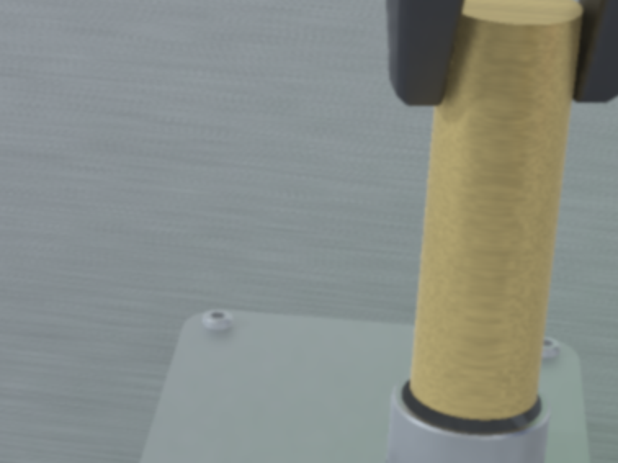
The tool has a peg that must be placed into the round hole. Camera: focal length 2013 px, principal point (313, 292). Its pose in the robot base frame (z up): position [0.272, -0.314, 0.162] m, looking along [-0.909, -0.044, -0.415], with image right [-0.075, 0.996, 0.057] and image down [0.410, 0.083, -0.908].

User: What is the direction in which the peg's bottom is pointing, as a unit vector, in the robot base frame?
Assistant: [0.00, 0.00, -1.00]
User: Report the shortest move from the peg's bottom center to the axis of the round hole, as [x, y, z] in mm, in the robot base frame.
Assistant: [-0.5, -0.1, 0.0]
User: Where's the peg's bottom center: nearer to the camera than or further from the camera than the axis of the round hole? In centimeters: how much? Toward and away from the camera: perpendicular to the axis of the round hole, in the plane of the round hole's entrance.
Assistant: 0.1 cm nearer
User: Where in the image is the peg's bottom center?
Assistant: (473, 388)
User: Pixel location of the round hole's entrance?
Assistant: (471, 398)
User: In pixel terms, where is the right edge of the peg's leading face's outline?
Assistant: (537, 395)
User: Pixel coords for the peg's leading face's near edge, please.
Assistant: (470, 418)
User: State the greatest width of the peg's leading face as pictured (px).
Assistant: 127
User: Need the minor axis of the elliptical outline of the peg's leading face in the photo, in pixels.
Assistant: 57
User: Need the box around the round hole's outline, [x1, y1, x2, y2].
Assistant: [401, 366, 541, 432]
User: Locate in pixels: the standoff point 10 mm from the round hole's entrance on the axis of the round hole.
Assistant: (477, 335)
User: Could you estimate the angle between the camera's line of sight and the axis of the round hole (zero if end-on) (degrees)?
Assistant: 63
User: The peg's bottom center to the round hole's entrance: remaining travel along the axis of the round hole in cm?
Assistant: 0.2 cm
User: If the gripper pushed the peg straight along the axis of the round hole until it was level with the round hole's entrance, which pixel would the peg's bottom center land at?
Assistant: (472, 400)
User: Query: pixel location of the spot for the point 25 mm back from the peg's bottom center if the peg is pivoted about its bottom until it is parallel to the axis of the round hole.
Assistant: (490, 226)
